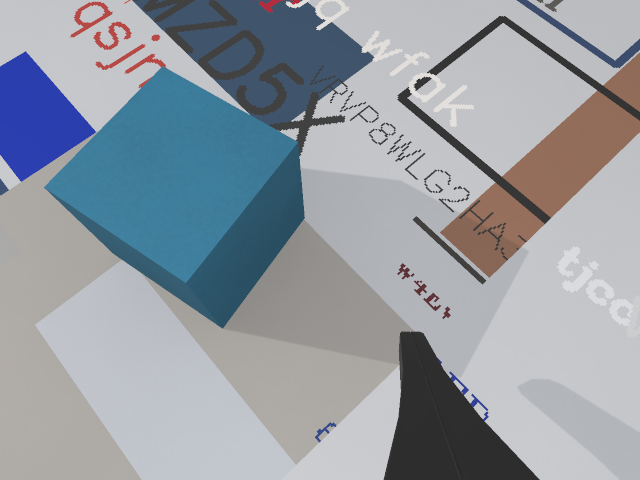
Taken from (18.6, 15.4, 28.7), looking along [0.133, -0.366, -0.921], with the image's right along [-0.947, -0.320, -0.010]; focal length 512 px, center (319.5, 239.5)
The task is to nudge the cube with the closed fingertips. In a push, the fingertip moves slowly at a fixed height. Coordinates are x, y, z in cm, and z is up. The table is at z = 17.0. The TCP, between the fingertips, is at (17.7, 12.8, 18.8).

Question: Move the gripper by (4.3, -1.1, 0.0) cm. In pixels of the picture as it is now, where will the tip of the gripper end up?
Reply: (229, 226)

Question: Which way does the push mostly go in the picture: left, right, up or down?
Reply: left

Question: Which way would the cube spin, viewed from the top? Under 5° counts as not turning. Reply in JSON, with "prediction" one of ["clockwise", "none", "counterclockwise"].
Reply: {"prediction": "none"}

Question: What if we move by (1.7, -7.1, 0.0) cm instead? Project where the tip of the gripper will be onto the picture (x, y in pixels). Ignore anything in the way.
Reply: (416, 49)

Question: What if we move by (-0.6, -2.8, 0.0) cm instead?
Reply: (473, 224)

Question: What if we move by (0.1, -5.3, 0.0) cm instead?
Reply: (465, 122)

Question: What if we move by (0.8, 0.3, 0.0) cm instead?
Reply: (363, 341)
